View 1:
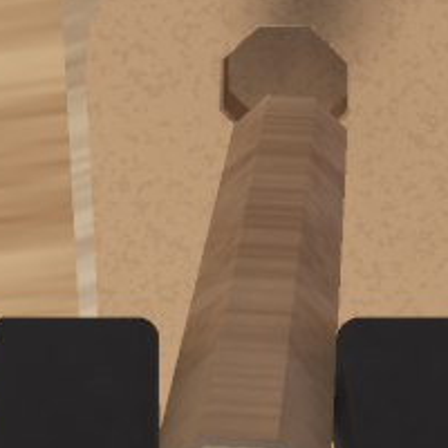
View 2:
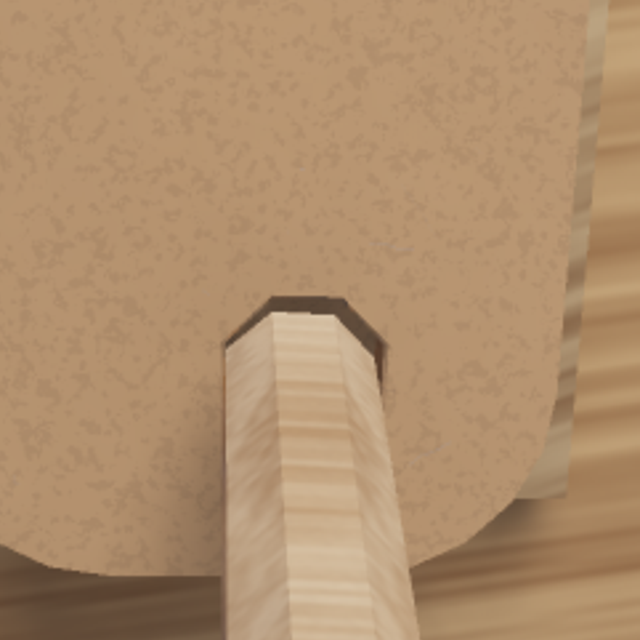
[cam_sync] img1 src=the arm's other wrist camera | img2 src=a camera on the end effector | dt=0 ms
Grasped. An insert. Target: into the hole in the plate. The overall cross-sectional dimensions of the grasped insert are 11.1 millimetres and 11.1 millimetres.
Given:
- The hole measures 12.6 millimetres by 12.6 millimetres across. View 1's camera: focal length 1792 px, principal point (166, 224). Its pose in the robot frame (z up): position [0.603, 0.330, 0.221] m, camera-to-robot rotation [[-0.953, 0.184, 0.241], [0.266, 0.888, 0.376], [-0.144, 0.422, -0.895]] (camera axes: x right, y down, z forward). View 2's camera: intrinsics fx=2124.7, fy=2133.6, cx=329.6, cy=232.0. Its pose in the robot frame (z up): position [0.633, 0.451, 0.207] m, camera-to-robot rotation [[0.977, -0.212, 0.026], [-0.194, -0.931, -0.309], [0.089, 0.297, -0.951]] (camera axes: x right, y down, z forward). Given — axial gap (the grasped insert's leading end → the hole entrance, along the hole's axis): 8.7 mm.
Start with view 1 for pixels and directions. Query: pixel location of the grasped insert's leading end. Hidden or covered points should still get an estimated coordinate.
(289, 148)
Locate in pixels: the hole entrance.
(284, 87)
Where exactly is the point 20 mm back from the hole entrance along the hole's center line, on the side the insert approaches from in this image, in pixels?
(265, 164)
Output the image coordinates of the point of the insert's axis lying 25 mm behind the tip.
(276, 243)
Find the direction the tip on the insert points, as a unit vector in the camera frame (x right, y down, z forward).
[0.11, -0.36, 0.93]
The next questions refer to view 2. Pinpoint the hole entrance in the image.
(303, 375)
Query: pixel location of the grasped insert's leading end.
(297, 379)
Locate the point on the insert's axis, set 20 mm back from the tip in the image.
(307, 507)
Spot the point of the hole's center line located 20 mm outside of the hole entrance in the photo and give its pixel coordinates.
(325, 478)
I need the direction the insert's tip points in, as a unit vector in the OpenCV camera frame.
[-0.05, -0.36, 0.93]
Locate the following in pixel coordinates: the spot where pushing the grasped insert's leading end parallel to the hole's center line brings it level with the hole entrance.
(289, 338)
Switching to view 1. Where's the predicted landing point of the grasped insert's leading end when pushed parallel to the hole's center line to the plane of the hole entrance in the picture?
(296, 115)
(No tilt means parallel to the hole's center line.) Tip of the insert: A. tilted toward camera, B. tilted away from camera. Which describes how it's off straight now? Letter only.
B
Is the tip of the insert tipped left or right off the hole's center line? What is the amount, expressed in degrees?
left, 1°
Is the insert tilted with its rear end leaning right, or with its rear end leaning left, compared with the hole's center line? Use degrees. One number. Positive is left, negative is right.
-1
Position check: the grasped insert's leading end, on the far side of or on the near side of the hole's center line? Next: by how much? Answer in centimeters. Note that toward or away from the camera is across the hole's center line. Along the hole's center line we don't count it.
far side, 0.3 cm
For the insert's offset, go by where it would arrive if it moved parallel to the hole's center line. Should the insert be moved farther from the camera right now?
No
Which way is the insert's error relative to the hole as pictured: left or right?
Right
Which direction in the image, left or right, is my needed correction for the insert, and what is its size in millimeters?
Left, 2 mm
